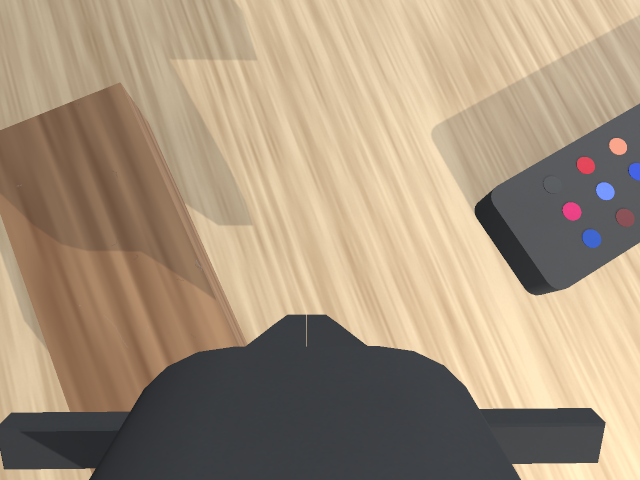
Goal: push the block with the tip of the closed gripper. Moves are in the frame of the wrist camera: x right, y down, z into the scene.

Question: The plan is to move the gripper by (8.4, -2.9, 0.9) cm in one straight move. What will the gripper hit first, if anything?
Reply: Nothing

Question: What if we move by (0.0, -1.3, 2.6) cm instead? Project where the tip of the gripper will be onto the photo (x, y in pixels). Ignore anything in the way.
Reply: (308, 276)

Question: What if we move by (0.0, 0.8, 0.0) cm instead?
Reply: (306, 345)

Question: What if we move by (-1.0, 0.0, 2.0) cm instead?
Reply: (281, 311)

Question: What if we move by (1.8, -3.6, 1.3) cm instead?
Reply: (356, 215)
